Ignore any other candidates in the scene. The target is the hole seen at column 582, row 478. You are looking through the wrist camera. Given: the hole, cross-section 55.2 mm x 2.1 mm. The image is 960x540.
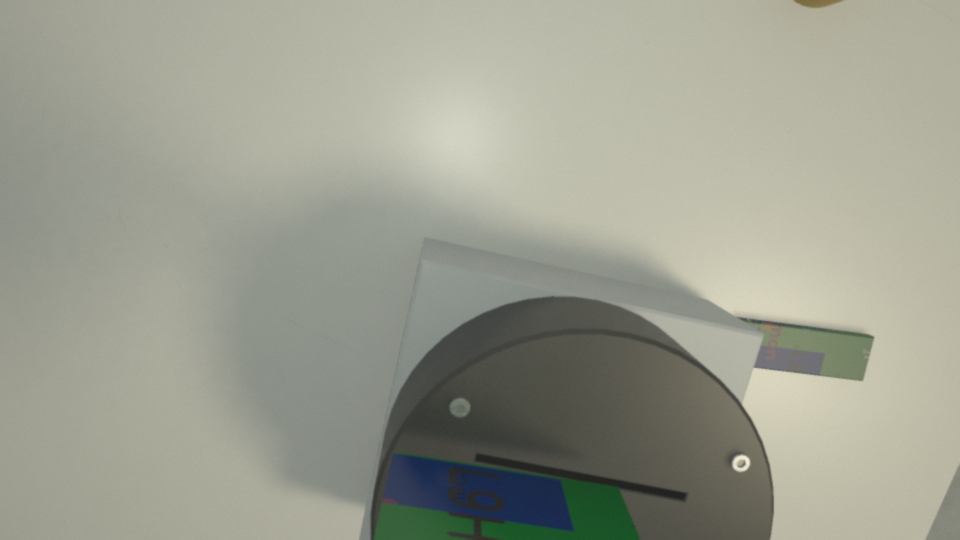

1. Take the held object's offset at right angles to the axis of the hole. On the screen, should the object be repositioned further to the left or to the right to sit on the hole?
It should be repositioned further to the right.
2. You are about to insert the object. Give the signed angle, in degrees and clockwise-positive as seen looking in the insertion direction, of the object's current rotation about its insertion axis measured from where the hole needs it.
-3°
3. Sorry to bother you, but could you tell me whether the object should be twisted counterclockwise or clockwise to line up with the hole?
Clockwise
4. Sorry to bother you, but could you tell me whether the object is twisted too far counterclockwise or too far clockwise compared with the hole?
Counterclockwise
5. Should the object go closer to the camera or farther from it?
Farther
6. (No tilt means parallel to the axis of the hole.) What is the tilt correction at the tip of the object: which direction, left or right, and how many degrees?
Left, 2°
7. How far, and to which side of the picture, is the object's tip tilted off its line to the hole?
2° to the right
